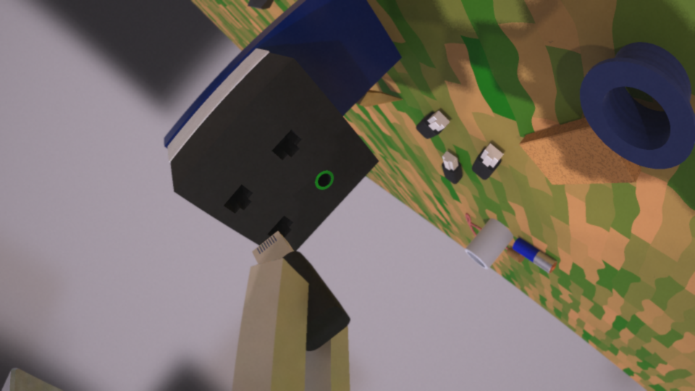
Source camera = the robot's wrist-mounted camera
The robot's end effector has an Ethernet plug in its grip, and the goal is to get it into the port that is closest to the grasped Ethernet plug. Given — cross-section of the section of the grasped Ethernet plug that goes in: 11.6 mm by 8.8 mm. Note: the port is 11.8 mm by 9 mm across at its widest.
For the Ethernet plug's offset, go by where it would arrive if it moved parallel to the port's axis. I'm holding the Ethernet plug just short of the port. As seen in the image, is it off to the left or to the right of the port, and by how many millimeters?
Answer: To the right, 2 mm

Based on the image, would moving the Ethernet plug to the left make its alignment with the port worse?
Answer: No

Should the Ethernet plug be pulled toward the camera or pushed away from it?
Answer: pulled

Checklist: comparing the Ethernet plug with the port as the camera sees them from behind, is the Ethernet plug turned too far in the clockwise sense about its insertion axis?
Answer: Yes

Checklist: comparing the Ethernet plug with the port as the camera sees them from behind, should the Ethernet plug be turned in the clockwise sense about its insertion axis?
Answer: No
